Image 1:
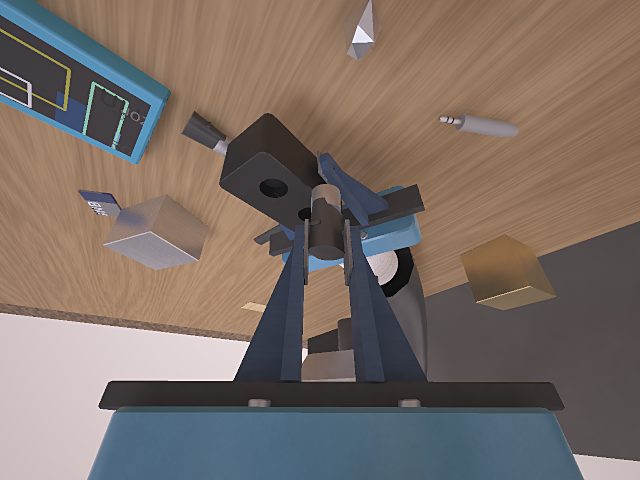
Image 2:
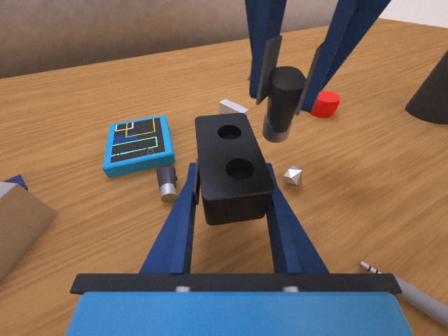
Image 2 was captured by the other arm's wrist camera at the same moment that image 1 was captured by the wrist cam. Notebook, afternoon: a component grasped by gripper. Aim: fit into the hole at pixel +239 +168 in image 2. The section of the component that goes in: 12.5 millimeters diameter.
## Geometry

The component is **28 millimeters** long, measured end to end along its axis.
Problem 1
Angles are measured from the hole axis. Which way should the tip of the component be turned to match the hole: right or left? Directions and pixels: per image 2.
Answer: Left
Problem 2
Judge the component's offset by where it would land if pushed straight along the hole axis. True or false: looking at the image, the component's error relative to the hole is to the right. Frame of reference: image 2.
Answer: True
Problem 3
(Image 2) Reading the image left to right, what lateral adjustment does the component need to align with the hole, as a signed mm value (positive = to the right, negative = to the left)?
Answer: -12.8 mm
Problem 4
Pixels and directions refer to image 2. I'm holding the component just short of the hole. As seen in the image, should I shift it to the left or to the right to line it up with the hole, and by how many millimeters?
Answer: To the left, 12.8 mm
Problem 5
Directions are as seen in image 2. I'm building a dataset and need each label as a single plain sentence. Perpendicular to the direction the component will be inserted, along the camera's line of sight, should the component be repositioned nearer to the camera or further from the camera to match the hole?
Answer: It should be repositioned nearer to the camera.
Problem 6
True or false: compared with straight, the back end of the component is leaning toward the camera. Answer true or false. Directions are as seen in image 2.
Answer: true
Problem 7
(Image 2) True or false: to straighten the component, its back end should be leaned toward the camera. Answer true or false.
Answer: false
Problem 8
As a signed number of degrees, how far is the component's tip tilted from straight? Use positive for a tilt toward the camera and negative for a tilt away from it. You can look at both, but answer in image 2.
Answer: -6°
